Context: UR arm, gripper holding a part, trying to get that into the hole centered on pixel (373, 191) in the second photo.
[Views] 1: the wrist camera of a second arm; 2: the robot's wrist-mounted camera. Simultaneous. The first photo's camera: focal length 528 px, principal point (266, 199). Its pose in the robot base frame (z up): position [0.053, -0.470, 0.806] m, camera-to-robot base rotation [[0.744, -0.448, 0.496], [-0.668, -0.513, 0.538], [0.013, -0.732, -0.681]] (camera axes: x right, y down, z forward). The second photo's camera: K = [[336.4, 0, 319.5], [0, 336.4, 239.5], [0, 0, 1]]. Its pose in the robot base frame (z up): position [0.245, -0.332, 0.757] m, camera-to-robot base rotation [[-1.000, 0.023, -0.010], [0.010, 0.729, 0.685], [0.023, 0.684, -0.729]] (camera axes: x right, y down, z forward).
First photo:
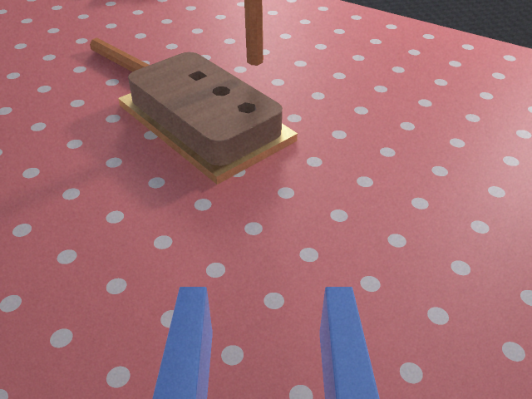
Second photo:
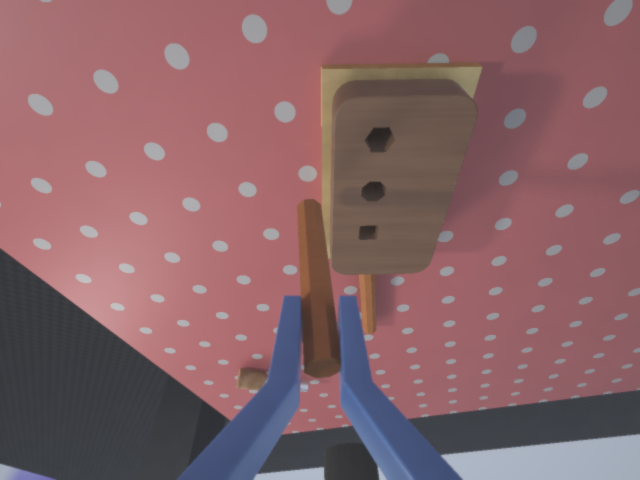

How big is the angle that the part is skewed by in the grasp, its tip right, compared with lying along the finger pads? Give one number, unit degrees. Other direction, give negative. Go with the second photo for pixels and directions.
-4.4

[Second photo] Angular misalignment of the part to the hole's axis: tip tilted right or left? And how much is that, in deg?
left, 3.2 degrees

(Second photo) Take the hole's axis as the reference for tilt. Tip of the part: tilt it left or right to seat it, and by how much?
Right by 3.2°
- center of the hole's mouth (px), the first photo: (221, 91)
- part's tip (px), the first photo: (255, 61)
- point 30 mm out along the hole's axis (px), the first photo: (218, 44)
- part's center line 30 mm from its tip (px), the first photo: (253, 15)
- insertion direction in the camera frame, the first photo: [-0.01, 0.73, 0.68]
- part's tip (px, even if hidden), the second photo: (309, 208)
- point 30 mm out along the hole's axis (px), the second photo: (384, 238)
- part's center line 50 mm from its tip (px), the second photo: (317, 306)
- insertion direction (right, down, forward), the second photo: [-0.02, -0.68, 0.73]
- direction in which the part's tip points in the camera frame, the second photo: [-0.08, -0.66, 0.74]
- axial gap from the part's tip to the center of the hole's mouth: 9.3 mm
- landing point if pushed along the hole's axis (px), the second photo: (309, 195)
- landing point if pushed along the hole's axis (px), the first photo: (255, 75)

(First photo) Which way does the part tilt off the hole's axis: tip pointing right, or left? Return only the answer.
right

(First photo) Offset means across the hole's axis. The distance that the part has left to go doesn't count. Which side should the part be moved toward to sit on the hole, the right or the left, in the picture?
left
